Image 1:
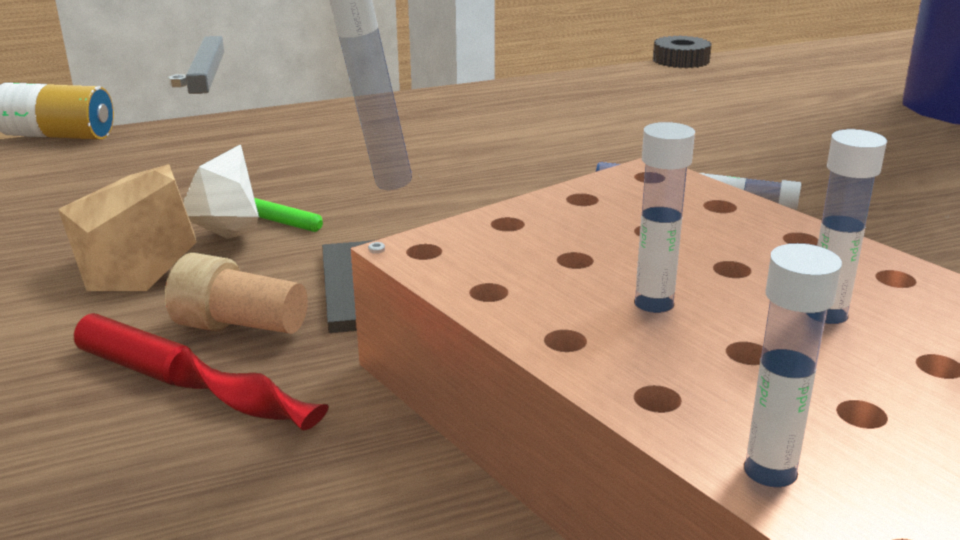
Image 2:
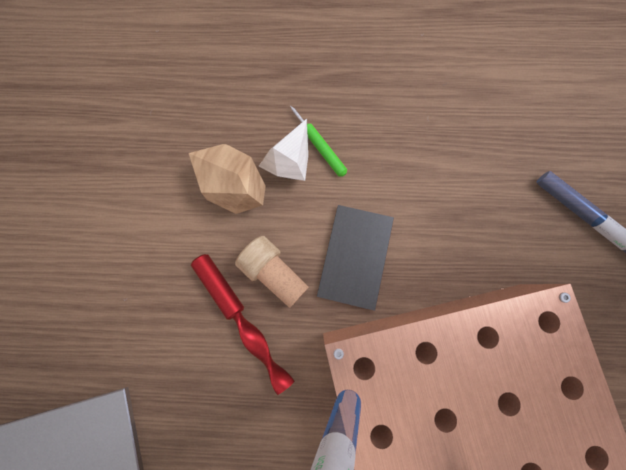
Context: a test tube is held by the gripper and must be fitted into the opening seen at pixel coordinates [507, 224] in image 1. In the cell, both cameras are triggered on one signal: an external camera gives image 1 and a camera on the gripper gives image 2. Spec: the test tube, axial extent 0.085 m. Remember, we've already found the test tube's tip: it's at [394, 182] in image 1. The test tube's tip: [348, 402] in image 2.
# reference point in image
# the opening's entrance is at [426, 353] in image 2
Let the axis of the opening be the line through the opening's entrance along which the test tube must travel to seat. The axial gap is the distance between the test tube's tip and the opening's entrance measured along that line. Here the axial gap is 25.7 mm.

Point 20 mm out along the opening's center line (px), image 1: [508, 162]
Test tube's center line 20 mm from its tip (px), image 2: [344, 421]
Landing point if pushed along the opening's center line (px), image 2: [343, 383]

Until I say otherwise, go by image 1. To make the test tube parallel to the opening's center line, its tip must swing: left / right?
Left

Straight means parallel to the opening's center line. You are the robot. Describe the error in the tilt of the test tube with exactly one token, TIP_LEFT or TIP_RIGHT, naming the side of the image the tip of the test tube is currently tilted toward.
TIP_RIGHT

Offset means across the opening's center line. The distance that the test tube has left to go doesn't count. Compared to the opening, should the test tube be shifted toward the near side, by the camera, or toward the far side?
Toward the far side, 27.6 mm.
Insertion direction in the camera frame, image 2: [0.02, 0.16, 0.99]
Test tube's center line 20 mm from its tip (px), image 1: [377, 113]
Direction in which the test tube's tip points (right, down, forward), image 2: [0.19, 0.17, 0.97]
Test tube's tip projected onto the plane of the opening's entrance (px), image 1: [399, 267]

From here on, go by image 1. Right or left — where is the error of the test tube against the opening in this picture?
Left

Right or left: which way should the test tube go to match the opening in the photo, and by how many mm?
Right, 31.9 mm
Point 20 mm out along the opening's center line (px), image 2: [442, 362]

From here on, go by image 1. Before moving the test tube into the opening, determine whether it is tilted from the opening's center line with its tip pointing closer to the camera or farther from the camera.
Farther

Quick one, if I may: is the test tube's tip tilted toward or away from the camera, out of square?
Away

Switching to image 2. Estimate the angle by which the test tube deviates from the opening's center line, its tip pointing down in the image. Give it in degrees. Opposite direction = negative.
1

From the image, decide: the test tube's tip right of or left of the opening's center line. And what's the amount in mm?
39.8 mm left

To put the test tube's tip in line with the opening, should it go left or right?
Right

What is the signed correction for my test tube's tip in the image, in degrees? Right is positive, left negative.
-10°

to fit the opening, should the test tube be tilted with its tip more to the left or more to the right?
left
